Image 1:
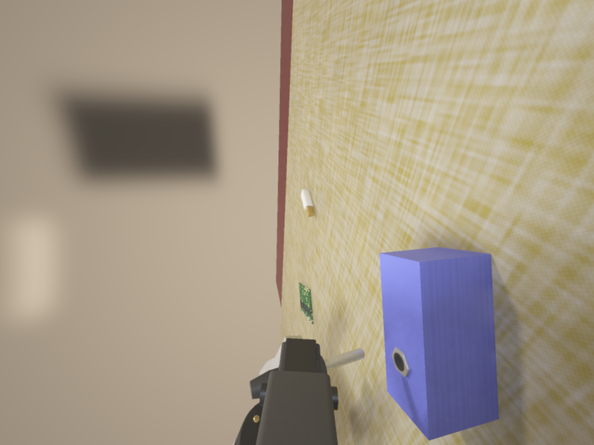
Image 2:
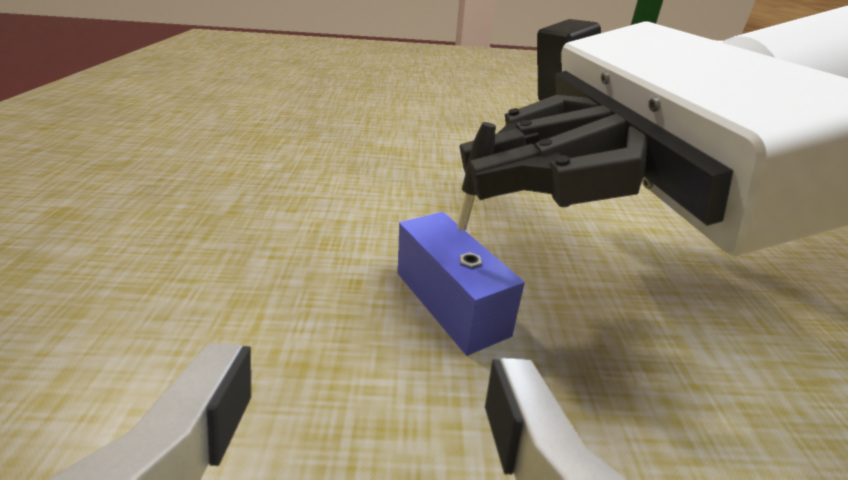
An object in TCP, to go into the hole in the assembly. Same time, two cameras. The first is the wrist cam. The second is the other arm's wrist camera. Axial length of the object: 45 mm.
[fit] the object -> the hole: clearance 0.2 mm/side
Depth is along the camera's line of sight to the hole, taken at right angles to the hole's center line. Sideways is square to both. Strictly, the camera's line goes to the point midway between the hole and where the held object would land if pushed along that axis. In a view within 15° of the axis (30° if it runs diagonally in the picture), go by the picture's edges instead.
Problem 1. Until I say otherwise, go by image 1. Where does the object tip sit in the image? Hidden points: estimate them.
[362, 352]
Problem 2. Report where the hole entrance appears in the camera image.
[399, 361]
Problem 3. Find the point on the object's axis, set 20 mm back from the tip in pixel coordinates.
[317, 367]
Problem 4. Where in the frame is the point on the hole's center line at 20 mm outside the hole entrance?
[352, 371]
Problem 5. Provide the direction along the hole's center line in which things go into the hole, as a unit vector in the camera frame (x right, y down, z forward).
[0.97, -0.06, 0.22]
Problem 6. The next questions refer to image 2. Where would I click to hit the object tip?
[461, 229]
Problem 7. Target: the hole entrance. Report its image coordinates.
[470, 258]
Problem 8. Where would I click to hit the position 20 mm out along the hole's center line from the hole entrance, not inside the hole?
[476, 218]
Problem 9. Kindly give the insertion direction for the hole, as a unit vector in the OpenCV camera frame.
[-0.06, 0.83, 0.55]
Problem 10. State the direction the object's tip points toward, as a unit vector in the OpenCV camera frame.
[-0.18, 0.84, 0.52]
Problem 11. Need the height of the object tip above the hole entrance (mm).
14 mm
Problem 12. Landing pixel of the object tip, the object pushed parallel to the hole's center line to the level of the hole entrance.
[458, 256]
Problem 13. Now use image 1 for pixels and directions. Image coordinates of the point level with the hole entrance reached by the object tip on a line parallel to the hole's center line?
[392, 346]
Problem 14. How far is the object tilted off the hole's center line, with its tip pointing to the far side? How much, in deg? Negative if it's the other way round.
4.5
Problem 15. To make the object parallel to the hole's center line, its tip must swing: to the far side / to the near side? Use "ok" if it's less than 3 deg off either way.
near side
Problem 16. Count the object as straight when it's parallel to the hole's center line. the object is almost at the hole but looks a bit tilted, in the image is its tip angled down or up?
its tip is angled up.
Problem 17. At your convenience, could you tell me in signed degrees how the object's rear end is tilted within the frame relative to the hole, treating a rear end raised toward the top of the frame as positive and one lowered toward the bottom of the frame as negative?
-5.7°
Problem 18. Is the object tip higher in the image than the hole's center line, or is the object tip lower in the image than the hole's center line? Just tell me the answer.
higher
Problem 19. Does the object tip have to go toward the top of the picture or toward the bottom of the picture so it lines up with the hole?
down
